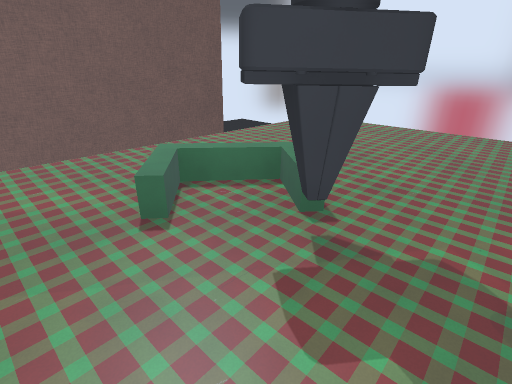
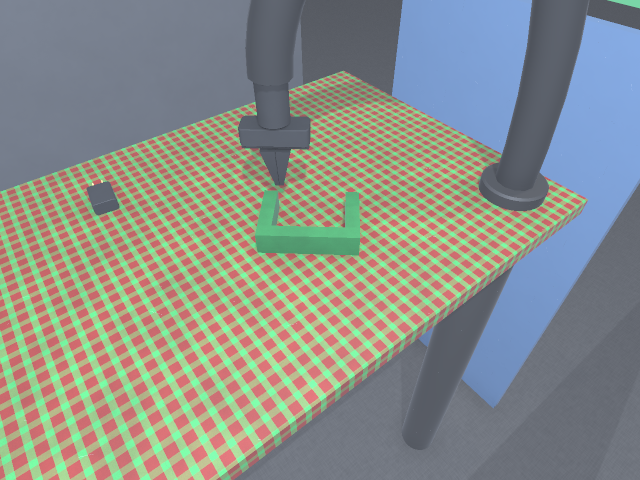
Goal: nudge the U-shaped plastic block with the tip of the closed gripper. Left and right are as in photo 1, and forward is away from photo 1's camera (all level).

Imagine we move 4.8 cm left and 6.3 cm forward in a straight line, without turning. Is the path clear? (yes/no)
yes
